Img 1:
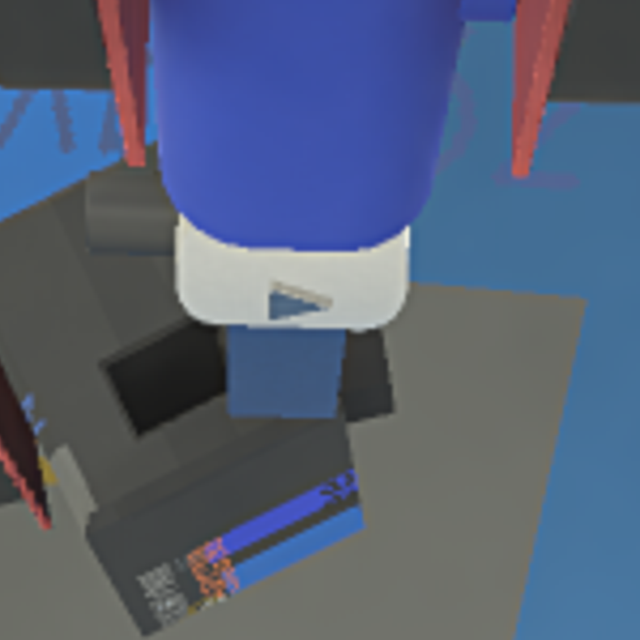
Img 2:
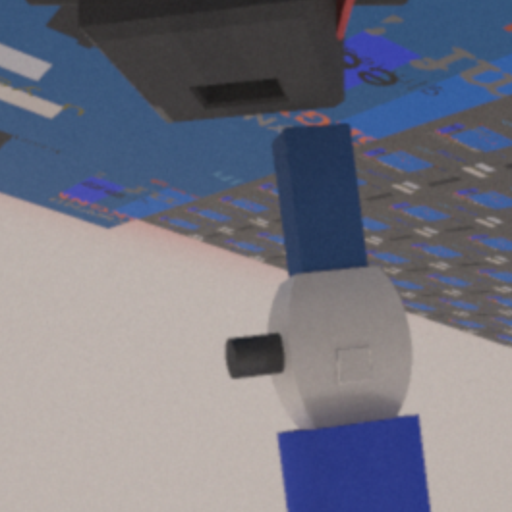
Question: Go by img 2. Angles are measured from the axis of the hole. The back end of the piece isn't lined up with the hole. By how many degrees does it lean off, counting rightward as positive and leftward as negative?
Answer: +7°
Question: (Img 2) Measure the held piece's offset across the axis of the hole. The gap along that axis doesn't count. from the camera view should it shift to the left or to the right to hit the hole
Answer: to the left
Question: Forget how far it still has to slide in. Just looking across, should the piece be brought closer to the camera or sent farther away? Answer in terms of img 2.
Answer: closer
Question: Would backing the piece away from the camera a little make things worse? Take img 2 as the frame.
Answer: Yes
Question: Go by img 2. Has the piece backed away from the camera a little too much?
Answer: Yes
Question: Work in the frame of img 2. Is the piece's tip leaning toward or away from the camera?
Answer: It's leaning toward the camera.
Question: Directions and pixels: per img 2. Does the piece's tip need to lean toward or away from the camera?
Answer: It needs to lean away from the camera.
